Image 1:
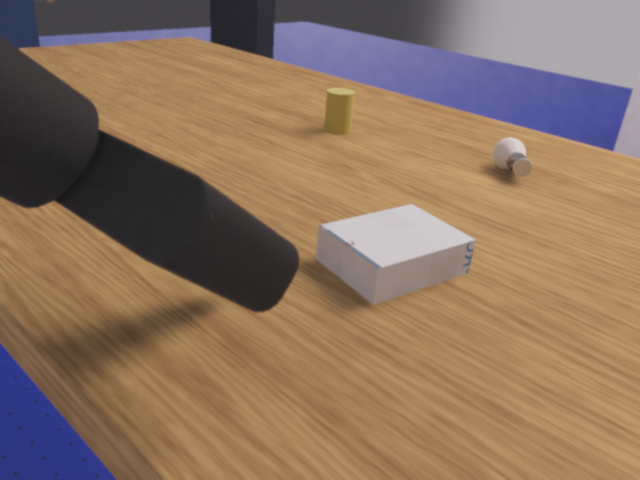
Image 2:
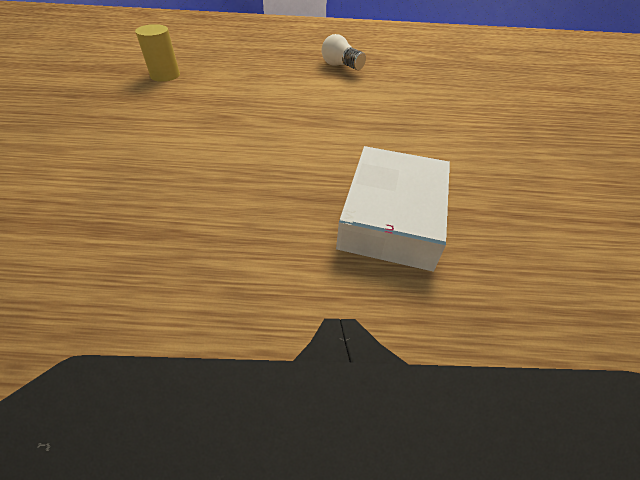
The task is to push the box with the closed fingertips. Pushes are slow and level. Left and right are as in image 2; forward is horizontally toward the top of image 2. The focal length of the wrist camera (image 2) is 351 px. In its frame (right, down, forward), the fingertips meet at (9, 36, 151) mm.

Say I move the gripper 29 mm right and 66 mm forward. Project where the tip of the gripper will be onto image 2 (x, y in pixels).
(387, 217)

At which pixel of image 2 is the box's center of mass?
(395, 203)

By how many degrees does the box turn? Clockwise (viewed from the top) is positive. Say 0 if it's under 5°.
0
